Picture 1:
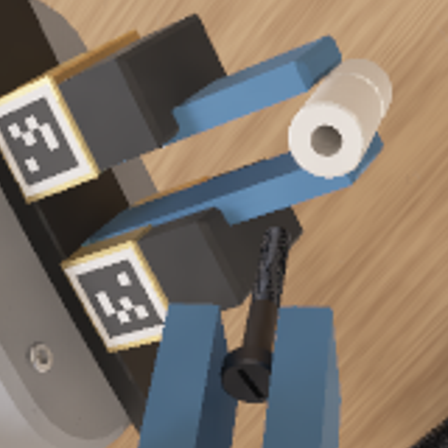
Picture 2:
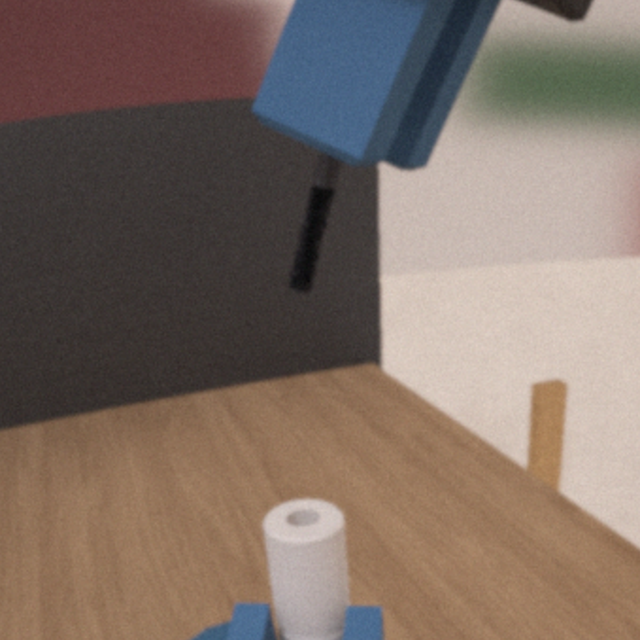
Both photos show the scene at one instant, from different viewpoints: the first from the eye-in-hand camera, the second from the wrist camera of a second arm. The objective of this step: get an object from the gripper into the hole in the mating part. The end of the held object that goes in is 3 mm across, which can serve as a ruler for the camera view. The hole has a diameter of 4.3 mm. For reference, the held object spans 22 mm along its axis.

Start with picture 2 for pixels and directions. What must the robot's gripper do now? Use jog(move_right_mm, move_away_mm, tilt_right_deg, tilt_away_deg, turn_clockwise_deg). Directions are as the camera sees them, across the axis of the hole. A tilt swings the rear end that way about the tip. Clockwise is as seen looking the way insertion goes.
jog(-1.5, 0.5, -15, 4, 0)
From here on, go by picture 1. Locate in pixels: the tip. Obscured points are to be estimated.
(277, 236)
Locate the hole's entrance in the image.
(326, 140)
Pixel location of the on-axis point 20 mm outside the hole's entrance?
(292, 193)
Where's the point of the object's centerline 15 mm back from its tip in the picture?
(260, 331)
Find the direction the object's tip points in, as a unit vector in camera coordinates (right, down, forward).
[0.00, -0.49, 0.87]
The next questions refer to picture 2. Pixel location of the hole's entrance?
(303, 517)
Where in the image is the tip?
(299, 289)
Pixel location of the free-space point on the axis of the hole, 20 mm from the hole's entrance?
(290, 367)
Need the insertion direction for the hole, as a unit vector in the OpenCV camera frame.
[0.00, 0.91, 0.42]
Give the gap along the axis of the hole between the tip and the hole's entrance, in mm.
29
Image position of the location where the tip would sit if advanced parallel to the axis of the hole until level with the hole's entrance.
(315, 518)
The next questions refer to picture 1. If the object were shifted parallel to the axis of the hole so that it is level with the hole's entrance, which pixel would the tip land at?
(329, 152)
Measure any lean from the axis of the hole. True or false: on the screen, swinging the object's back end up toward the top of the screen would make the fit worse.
False
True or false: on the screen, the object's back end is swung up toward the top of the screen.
False
